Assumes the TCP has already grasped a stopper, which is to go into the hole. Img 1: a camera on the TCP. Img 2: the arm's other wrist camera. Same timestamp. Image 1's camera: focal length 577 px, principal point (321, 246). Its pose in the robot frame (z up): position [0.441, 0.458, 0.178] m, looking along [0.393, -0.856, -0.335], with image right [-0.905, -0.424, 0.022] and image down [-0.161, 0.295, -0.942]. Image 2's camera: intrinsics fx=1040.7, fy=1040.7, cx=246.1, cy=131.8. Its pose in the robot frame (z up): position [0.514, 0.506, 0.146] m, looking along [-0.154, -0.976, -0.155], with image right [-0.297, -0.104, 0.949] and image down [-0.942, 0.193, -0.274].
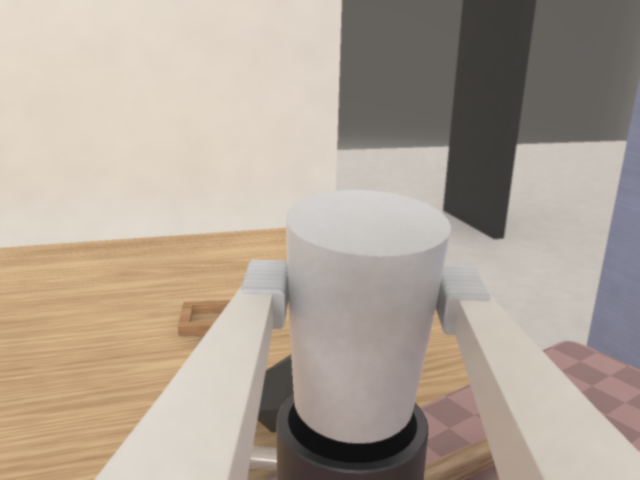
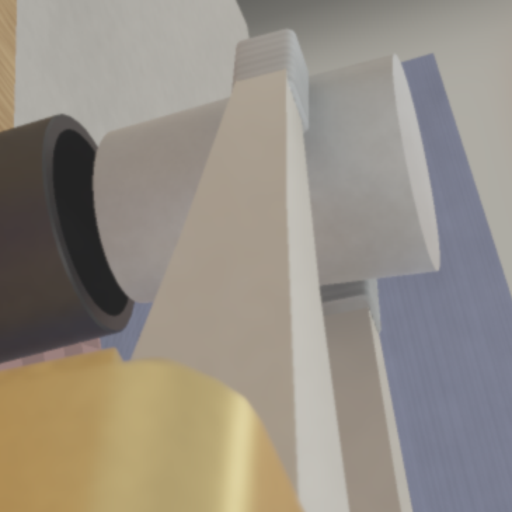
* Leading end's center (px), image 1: (353, 398)
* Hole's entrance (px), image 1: (352, 418)
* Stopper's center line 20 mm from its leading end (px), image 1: (359, 327)
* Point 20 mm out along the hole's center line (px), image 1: (355, 344)
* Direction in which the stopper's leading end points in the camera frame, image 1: [-0.04, 0.90, 0.44]
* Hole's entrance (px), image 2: (94, 221)
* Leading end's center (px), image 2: (130, 215)
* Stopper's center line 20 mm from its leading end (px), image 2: (251, 192)
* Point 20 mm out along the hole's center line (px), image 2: (212, 188)
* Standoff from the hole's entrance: 6.3 mm
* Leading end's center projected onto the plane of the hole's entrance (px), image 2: (93, 226)
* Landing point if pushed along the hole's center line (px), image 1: (352, 421)
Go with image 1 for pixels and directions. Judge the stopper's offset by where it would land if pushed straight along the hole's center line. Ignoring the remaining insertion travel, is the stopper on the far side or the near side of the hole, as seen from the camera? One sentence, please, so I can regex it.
It is on the near side.
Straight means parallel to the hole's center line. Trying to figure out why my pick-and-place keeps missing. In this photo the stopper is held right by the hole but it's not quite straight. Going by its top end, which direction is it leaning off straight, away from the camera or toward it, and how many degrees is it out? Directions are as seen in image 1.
Toward the camera, 6°
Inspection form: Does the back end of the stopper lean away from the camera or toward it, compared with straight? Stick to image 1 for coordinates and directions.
The back end leans 6° toward the camera.
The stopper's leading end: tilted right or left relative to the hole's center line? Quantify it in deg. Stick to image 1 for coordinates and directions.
Left, 1 degree
